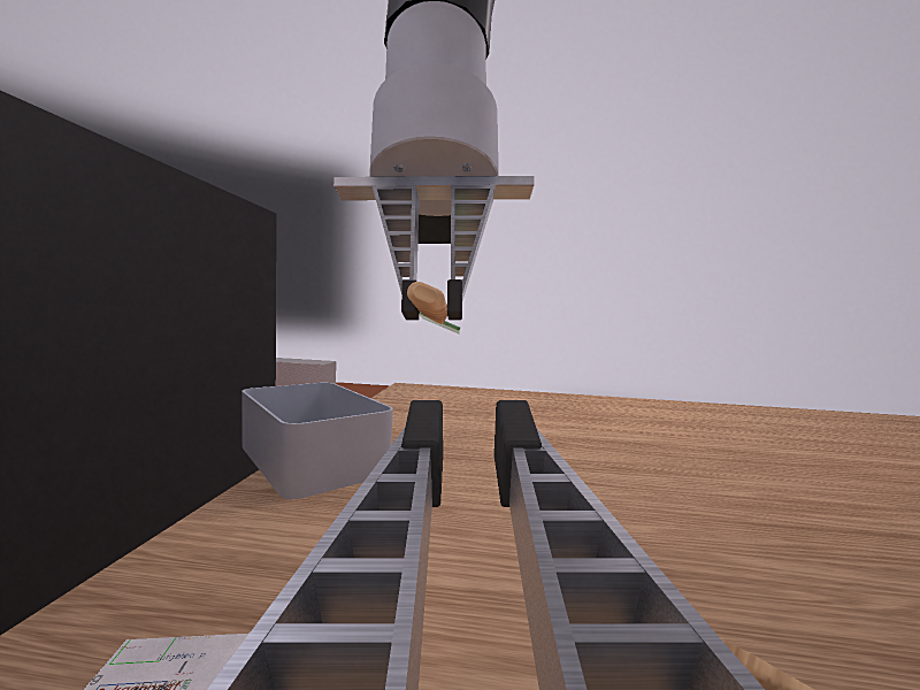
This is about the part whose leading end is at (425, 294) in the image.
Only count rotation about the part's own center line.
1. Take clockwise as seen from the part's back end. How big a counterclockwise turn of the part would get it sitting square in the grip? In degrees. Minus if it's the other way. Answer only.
-23

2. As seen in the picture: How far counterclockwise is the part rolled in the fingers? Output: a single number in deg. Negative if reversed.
-23

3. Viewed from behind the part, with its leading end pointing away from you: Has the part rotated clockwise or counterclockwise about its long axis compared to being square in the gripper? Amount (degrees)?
23° counterclockwise

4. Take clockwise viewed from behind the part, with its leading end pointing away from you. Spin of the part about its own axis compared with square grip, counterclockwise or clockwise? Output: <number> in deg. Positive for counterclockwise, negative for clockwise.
23
